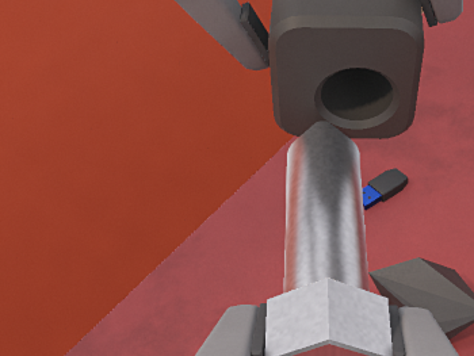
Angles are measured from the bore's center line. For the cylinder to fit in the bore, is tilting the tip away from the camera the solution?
No

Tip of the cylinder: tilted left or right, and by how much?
Left by 2°

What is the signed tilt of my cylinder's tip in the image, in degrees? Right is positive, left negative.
-2°

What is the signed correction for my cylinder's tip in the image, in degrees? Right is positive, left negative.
2°

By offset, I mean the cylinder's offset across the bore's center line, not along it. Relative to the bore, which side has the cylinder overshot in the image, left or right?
Left

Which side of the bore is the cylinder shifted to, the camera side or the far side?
The far side, 7.5 mm.

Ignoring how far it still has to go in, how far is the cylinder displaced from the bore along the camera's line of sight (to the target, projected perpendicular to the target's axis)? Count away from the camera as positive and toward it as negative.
+7.5 mm

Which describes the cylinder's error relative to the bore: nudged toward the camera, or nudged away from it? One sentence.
It's nudged away from the camera.
